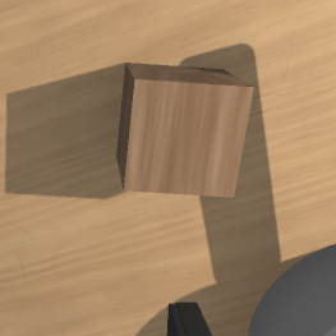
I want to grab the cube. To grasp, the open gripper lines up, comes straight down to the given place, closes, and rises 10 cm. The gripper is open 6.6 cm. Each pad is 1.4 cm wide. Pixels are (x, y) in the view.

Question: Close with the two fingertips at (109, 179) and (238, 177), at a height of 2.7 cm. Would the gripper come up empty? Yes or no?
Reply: No
